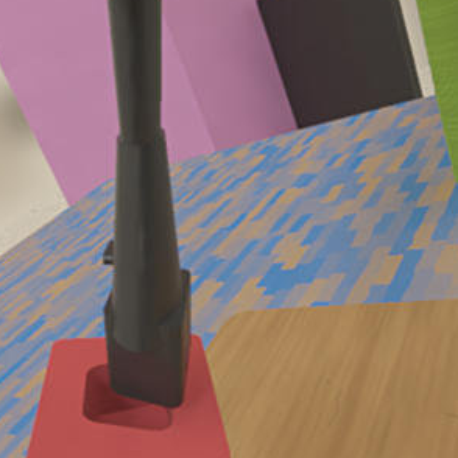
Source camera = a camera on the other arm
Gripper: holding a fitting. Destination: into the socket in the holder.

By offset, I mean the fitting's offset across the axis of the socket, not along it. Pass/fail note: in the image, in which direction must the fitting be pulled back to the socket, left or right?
Left
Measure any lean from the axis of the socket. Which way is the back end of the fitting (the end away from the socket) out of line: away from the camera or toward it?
Toward it
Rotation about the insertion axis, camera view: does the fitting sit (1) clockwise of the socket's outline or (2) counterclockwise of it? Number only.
1
